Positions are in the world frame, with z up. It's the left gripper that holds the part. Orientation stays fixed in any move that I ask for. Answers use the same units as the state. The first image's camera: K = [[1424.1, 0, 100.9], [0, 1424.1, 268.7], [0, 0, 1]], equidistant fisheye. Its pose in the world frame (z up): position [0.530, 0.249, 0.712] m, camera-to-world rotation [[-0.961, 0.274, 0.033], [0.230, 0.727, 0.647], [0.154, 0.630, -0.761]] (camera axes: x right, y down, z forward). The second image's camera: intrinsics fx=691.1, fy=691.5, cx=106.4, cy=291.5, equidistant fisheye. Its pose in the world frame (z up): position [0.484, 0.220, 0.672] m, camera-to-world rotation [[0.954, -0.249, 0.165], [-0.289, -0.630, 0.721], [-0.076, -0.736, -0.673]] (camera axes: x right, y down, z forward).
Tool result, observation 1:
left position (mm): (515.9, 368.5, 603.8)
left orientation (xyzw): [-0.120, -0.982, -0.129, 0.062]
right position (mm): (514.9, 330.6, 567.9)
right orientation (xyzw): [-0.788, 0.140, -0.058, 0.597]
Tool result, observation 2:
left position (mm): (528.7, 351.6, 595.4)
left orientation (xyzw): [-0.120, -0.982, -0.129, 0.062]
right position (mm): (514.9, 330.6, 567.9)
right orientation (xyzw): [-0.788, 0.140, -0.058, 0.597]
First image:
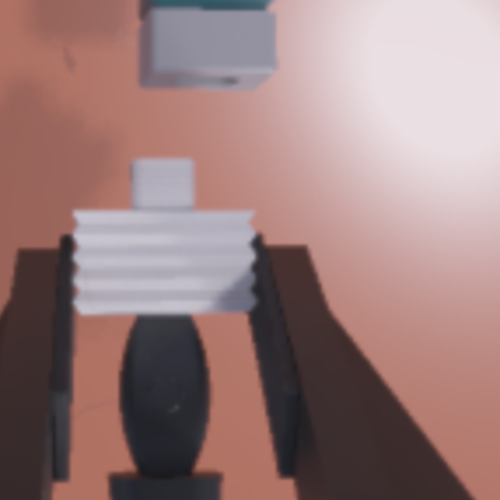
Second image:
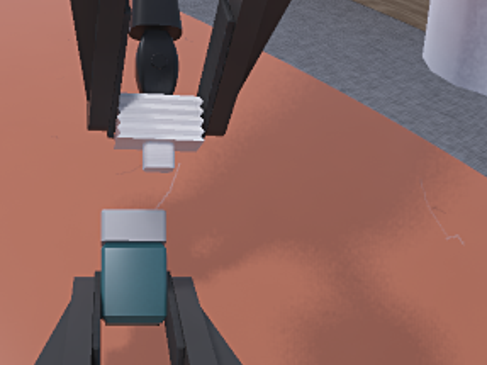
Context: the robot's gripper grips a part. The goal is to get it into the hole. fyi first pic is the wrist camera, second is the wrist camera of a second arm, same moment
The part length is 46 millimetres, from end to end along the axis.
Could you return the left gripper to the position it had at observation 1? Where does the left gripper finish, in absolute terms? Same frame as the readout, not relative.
(515.9, 368.5, 603.8)

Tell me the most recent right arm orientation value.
[-0.788, 0.140, -0.058, 0.597]
